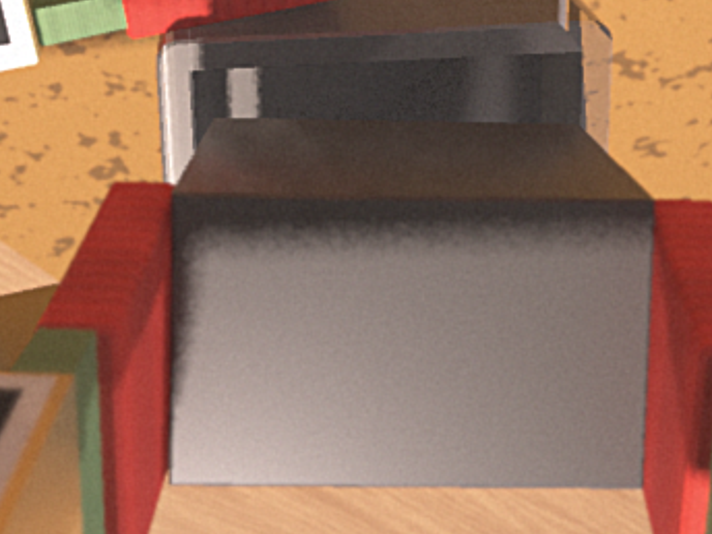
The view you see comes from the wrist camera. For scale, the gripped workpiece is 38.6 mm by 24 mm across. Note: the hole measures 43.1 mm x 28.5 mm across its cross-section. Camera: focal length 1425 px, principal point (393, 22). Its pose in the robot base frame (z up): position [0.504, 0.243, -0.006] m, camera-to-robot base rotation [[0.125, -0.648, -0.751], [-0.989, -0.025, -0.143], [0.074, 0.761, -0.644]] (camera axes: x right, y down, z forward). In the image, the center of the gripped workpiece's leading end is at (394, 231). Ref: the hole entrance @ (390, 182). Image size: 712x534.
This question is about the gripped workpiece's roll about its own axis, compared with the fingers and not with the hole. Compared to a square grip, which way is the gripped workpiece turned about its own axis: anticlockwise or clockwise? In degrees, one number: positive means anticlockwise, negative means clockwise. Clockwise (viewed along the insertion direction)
0
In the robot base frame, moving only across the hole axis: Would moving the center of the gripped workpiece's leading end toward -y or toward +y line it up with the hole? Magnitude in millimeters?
0 mm
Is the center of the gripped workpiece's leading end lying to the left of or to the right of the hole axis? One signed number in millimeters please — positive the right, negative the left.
-1
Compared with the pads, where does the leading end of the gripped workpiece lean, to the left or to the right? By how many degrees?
left, 3°
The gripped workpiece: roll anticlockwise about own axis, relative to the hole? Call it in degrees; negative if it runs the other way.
-3
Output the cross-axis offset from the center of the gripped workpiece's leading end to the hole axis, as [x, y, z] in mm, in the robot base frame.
[2.1, -0.4, -1.3]
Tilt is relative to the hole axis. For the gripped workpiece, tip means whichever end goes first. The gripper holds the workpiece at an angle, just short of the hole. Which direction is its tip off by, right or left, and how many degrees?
Right, 2 degrees
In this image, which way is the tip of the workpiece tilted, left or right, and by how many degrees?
Right, 2 degrees
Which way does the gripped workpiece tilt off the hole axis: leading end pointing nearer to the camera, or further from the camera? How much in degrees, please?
further, 13°
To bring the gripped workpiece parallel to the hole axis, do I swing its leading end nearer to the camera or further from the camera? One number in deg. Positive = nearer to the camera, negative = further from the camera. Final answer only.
13
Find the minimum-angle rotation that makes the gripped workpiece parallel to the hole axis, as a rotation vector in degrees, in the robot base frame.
[5, -12, -3]
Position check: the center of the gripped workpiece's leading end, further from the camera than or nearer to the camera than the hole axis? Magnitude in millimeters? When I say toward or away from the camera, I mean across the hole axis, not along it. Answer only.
further, 2 mm
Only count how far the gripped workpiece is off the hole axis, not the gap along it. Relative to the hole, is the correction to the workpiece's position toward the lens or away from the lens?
Toward the lens
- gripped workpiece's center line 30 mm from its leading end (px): (406, 313)
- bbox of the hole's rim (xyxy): [188, 51, 583, 310]
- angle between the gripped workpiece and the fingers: 13°
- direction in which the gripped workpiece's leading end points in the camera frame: [-0.03, -0.09, 1.00]
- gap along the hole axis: 7 mm
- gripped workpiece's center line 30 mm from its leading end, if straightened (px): (439, 380)
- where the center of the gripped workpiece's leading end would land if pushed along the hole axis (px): (385, 202)
